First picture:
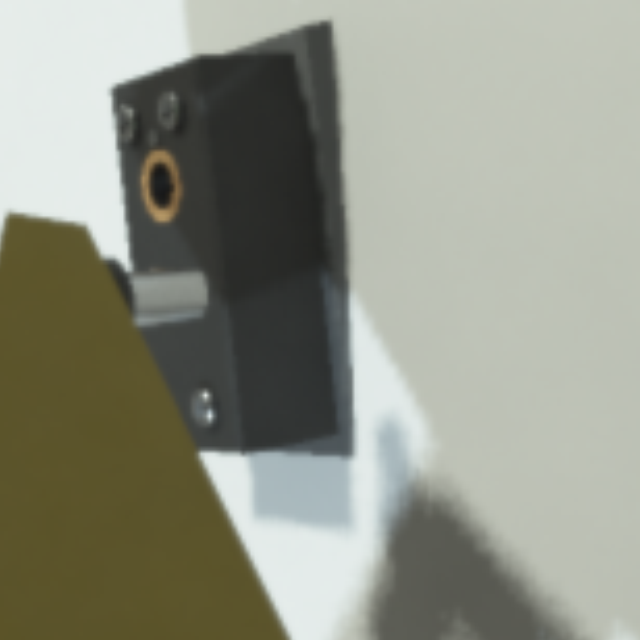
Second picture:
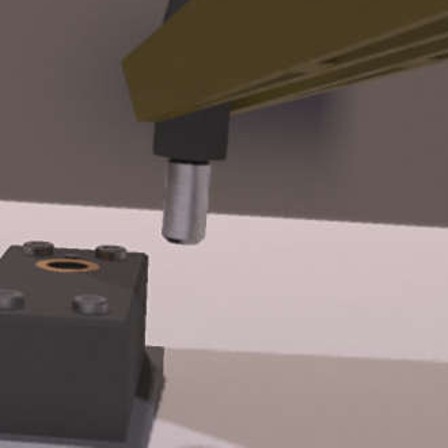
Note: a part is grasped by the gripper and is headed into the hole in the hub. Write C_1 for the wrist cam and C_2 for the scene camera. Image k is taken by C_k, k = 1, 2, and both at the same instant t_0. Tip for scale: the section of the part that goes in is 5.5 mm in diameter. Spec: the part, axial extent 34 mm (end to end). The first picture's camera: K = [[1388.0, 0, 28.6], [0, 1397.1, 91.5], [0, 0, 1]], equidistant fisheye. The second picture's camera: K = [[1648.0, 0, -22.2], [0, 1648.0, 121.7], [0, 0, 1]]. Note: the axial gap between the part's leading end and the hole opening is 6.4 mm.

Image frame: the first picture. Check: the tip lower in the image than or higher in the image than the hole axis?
Lower

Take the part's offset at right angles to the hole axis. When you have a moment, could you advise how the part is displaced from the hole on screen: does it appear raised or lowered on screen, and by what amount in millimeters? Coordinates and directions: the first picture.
Lowered, 12.3 mm
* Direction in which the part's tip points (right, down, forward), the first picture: [0.88, -0.01, 0.47]
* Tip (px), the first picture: [199, 292]
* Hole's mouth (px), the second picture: [67, 265]
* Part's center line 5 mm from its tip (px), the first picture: [160, 296]
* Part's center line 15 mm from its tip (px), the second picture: [191, 124]
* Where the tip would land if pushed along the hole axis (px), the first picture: [248, 285]
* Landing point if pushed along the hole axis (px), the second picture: [180, 292]
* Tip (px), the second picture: [182, 242]
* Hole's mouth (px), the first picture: [161, 185]

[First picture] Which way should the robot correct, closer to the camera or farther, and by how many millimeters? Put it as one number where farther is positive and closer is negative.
+15.9 mm

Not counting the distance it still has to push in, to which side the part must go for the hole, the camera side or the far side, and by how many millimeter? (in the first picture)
To the far side, 15.9 mm.
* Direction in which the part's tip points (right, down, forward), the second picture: [-0.06, 0.99, 0.09]
